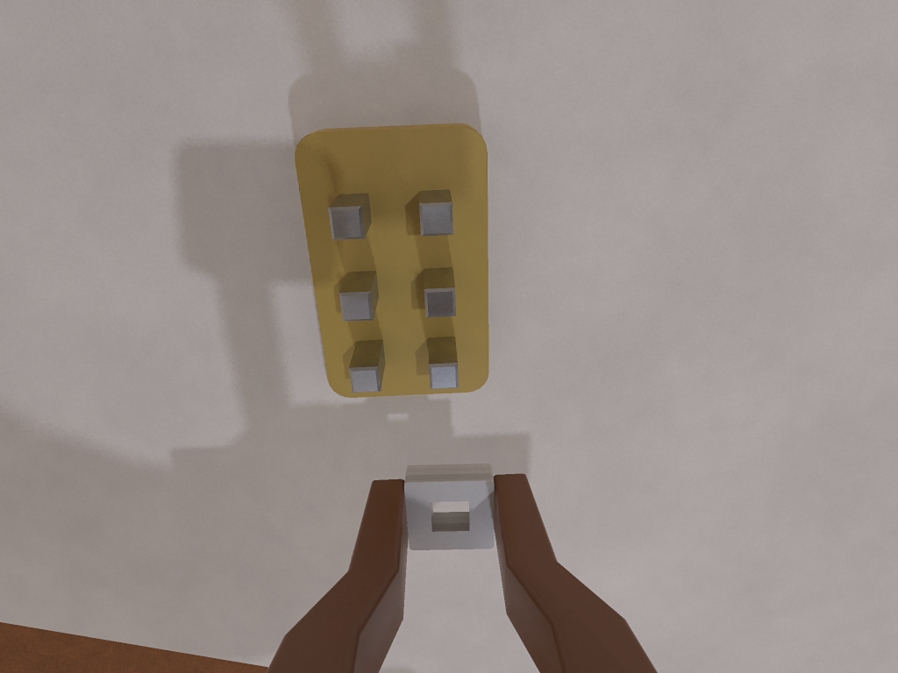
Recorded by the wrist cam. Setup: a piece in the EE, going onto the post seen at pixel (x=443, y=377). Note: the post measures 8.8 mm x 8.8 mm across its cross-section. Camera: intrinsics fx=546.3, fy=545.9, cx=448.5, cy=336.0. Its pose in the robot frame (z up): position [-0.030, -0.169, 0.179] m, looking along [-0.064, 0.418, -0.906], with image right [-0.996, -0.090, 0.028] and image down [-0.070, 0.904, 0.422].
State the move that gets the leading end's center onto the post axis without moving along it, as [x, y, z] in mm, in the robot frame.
[2.2, -14.4, 0.0]

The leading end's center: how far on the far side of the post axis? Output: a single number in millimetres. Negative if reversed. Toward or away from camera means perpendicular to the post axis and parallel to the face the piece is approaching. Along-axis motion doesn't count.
14.6

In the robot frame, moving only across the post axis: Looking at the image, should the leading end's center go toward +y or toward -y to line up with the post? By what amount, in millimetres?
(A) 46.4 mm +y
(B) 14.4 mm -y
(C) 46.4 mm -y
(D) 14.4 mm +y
B

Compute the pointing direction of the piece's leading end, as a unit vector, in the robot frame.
[-0.04, 0.01, -1.00]

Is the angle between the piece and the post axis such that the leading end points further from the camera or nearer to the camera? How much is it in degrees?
Further, 1°

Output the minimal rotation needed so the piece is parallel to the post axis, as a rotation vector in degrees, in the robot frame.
[-1, -2, 0]
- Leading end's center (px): [450, 497]
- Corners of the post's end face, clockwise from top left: [431, 367], [455, 366], [456, 387], [432, 388]
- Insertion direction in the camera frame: [-0.03, -0.42, 0.91]
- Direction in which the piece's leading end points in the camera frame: [0.01, -0.41, 0.91]
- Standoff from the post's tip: 36.7 mm
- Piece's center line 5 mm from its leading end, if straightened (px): [451, 511]
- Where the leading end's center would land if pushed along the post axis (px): [446, 417]
